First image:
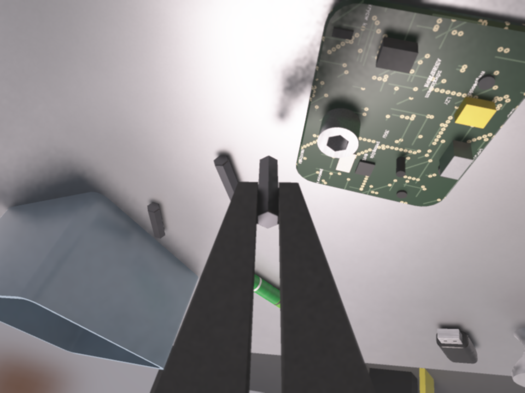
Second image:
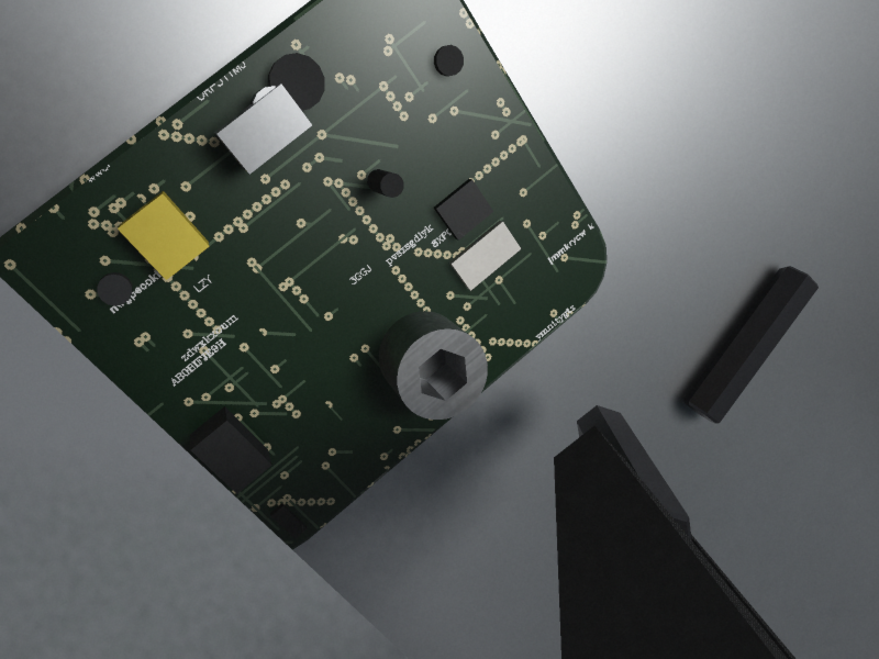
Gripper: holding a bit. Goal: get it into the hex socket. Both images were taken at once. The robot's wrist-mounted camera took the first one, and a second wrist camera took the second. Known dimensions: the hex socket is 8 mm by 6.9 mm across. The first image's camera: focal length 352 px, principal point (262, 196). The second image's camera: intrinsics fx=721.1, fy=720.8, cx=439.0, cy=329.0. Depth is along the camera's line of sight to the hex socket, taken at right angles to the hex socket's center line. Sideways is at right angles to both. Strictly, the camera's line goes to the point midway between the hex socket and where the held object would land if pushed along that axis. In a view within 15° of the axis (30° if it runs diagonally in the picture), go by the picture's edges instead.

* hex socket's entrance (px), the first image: (337, 143)
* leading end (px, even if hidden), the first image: (268, 163)
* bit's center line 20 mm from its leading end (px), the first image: (268, 197)
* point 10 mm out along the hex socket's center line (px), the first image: (333, 164)
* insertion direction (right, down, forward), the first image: [0.24, -0.77, 0.59]
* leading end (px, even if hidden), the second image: (599, 427)
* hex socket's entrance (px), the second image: (443, 375)
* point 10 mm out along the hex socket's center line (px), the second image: (469, 400)
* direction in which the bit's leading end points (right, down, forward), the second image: [-0.01, -0.27, 0.96]
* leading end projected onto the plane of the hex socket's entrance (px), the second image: (587, 418)
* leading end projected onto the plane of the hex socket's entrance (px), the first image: (270, 156)

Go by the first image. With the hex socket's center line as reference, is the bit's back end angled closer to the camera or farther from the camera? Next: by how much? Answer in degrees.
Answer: 15° closer

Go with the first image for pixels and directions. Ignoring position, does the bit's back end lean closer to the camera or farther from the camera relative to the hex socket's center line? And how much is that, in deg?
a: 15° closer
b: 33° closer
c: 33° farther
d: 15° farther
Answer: a

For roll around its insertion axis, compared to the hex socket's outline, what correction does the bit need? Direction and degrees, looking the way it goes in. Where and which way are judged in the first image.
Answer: Clockwise 5°

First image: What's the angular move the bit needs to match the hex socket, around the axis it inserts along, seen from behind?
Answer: 5 degrees clockwise

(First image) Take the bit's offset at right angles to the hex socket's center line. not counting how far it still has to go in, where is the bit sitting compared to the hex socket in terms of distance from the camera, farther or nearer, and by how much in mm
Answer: farther, 14 mm

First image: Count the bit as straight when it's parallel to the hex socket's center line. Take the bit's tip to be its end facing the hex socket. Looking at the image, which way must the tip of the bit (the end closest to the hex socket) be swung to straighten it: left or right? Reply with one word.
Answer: right

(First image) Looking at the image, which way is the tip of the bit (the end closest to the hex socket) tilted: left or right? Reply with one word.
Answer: left

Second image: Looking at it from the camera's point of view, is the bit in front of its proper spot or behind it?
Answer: behind
